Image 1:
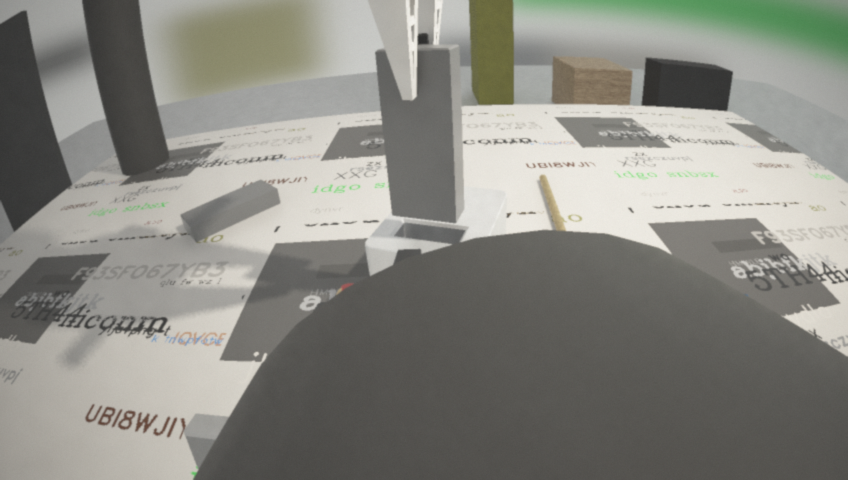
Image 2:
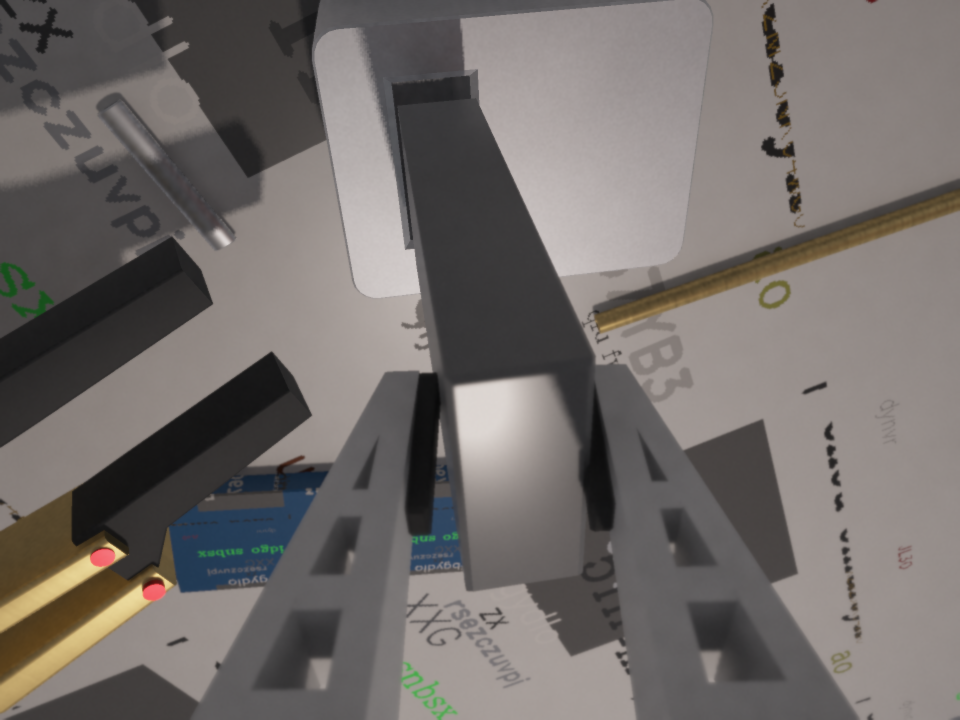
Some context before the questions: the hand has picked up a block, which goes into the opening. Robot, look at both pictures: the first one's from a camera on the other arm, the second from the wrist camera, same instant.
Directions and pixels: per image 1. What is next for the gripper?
It's lined up and straight, so push it straight in.

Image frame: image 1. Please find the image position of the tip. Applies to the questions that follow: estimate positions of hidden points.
[428, 213]

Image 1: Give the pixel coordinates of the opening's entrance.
[429, 231]

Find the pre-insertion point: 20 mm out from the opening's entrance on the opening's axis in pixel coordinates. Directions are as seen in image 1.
[426, 194]

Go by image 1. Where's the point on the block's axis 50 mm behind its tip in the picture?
[421, 113]

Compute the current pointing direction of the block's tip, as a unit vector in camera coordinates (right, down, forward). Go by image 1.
[0.06, 0.85, 0.53]

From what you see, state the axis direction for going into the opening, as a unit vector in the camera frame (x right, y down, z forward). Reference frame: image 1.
[0.06, 0.85, 0.53]

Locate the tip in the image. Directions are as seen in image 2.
[443, 186]

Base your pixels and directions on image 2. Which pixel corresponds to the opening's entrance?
[438, 165]

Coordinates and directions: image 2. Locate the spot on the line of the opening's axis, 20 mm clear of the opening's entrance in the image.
[449, 207]

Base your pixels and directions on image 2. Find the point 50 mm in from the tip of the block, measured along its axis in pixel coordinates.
[482, 332]

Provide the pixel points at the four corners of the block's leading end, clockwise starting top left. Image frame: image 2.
[402, 108], [471, 101], [479, 253], [419, 260]

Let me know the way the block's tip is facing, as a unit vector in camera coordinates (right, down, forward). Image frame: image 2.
[-0.15, -0.59, 0.79]

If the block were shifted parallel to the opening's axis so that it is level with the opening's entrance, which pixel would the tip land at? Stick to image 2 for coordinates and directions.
[438, 166]

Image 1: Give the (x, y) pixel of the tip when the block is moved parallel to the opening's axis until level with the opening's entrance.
[429, 231]
